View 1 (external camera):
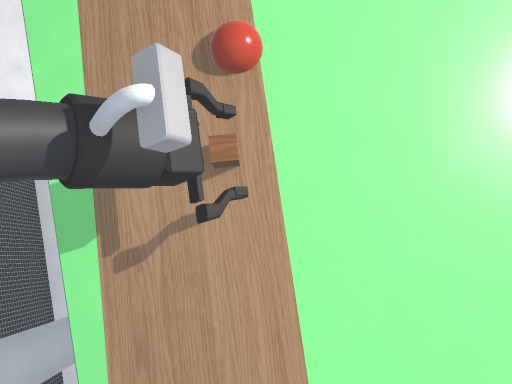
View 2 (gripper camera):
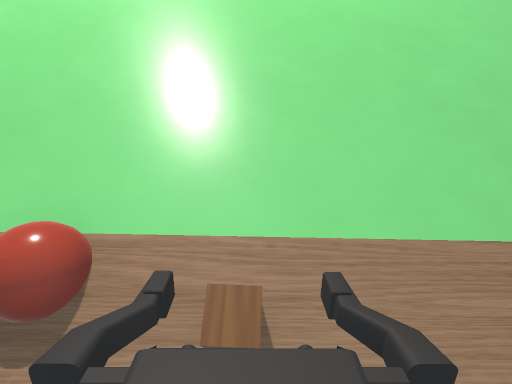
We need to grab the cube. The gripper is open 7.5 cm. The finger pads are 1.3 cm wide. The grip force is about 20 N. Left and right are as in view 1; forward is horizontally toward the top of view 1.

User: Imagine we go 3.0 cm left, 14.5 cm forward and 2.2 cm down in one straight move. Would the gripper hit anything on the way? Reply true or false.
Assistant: true
